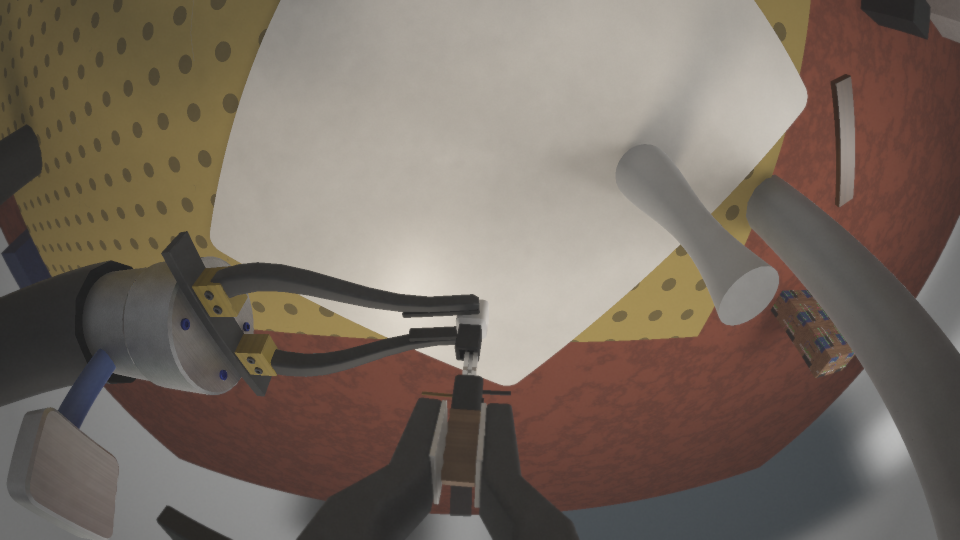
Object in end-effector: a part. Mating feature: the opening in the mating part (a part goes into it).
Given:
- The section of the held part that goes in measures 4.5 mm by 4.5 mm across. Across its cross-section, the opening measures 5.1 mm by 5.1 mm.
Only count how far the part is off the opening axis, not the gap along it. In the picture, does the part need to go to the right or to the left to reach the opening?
It needs to go to the left.

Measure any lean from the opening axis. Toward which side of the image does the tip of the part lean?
Left

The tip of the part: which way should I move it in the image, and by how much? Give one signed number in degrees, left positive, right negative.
-3°

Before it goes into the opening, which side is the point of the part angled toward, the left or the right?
It's angled toward the left.
